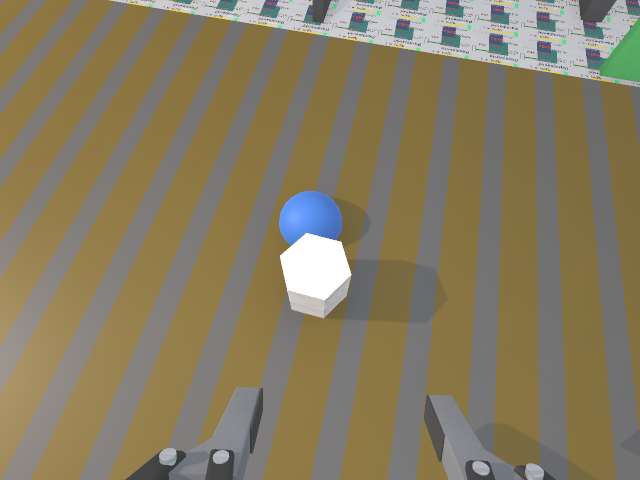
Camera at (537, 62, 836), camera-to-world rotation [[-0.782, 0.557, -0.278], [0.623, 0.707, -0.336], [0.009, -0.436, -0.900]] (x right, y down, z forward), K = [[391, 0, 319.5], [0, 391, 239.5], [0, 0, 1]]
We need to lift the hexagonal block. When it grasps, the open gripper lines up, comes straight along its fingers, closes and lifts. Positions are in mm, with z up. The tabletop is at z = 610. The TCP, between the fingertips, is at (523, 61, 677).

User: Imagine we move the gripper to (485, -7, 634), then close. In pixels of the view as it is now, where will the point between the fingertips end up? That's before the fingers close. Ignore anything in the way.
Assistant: (313, 258)

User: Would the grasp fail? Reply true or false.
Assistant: false
